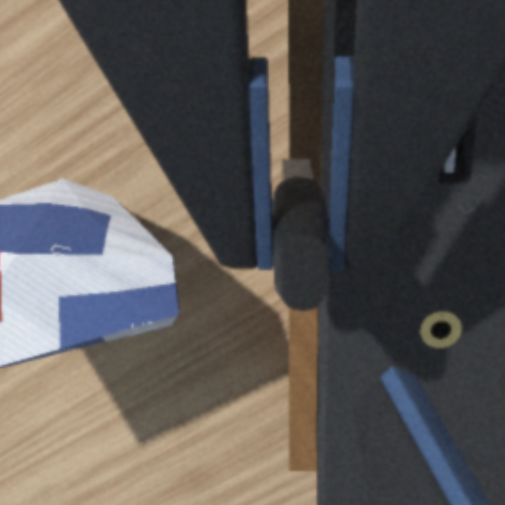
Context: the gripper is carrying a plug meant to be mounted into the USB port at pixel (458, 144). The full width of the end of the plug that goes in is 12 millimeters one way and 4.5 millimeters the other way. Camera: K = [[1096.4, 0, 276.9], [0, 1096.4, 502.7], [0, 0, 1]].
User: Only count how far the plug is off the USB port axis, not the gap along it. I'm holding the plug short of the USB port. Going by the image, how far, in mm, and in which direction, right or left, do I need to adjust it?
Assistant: 26 mm, right
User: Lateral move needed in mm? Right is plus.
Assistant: 26 mm
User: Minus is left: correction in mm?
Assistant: 26 mm
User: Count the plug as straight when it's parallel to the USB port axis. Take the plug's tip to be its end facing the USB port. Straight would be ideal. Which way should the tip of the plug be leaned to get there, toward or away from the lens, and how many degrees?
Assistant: Toward the lens, 2.6°
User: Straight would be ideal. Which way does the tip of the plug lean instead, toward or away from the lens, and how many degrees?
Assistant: Away from the lens, 2.6°
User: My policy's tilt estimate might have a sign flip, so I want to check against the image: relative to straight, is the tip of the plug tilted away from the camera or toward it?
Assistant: The tip is tilted away from the camera.
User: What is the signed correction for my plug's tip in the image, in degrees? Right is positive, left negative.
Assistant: 2.6°
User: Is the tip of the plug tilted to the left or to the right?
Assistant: The tip is tilted to the left.
